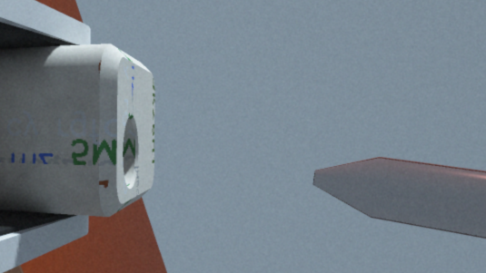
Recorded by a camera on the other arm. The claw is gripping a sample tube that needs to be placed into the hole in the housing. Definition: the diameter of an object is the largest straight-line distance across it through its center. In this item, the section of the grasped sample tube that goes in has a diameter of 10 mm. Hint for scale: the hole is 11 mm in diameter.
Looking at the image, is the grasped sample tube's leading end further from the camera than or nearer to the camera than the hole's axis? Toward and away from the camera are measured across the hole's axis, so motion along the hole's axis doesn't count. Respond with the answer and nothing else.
further
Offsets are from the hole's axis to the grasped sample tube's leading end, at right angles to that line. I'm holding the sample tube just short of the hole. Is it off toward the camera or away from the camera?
It's off away from the camera.
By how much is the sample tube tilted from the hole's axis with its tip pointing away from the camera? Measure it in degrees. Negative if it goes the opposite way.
8
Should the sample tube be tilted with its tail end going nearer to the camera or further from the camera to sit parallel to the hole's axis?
further
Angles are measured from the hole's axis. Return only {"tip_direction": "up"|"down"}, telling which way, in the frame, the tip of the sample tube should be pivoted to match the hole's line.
{"tip_direction": "down"}
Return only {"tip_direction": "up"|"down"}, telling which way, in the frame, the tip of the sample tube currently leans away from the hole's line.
{"tip_direction": "up"}
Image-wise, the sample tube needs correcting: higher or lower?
Higher
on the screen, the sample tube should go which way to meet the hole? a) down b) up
b
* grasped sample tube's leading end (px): x=314, y=177
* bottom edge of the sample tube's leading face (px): x=313, y=184
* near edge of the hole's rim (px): x=123, y=150
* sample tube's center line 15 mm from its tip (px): x=419, y=194
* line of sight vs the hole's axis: 78°
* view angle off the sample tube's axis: 88°
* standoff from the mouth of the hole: 28.3 mm
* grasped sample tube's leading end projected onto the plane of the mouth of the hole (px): x=147, y=171
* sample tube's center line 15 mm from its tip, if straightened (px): x=417, y=181
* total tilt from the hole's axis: 11°
